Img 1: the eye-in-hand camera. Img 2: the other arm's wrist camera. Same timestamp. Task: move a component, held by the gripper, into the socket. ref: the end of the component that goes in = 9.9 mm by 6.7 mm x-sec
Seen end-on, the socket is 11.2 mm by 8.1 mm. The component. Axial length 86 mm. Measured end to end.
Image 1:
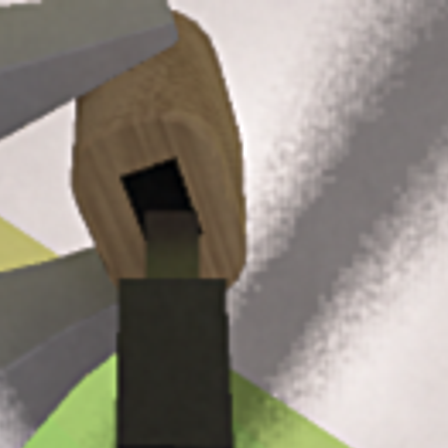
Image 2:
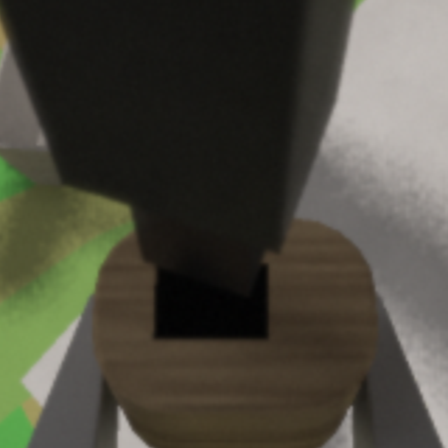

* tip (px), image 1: (172, 246)
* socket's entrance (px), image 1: (162, 205)
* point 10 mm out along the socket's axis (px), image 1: (161, 254)
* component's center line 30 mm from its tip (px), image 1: (173, 411)
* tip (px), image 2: (208, 248)
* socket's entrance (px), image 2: (211, 300)
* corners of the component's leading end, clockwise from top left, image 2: (172, 201), (270, 233), (246, 296), (146, 262)
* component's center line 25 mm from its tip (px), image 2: (196, 69)
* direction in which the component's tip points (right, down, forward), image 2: [0.00, 0.30, 0.95]
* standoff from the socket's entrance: 0.9 cm
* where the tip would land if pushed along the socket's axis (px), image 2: (211, 287)
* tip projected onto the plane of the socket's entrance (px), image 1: (172, 202)

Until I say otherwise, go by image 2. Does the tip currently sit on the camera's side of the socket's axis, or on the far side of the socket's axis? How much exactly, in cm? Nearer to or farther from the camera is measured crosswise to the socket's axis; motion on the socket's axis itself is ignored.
far side, 0.1 cm

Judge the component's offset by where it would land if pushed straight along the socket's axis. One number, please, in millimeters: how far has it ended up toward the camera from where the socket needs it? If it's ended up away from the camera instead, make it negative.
-1 mm

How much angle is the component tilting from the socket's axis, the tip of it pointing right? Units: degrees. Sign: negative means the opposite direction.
0.0

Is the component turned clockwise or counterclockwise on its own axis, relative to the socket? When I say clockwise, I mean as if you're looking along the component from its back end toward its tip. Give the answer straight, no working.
clockwise

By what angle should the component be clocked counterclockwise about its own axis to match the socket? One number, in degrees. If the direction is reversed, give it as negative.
+19.7
